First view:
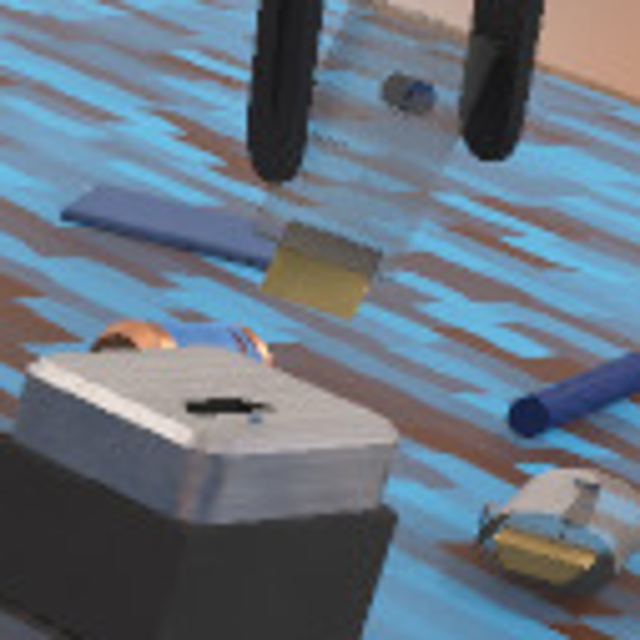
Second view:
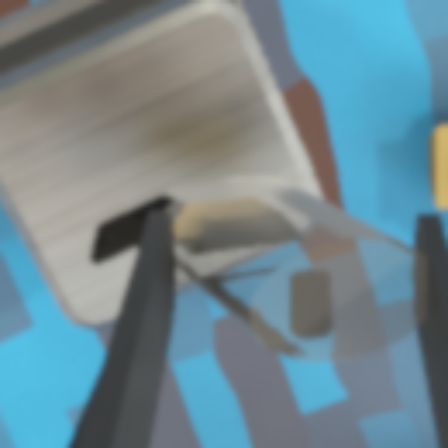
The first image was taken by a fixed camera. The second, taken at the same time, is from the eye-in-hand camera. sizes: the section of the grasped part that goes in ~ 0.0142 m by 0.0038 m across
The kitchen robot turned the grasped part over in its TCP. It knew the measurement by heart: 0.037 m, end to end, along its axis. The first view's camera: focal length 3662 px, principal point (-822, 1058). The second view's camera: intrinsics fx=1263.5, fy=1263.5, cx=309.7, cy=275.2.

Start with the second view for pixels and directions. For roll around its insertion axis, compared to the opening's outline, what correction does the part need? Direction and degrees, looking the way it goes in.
Counterclockwise 23°
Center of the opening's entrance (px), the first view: (223, 406)
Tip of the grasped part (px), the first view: (299, 303)
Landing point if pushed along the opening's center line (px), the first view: (271, 399)
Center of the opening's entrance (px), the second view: (138, 225)
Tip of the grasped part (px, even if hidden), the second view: (220, 214)
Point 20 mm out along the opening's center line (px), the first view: (266, 252)
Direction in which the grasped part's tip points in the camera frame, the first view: [-0.32, 0.88, 0.35]
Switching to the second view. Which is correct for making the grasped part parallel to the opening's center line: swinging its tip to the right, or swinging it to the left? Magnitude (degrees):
12° right
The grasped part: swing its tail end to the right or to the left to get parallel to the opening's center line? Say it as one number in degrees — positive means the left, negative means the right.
12
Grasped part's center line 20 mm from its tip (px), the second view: (281, 255)
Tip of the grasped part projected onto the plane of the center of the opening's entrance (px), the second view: (206, 184)
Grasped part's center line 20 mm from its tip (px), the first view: (367, 151)
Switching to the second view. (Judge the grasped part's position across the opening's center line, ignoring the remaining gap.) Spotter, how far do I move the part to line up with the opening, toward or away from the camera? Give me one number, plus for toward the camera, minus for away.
-2 mm
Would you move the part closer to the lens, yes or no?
No
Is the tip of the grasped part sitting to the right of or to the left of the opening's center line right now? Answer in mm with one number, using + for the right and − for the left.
10
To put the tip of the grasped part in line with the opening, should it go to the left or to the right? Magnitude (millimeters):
10 mm left
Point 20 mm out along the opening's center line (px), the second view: (153, 279)
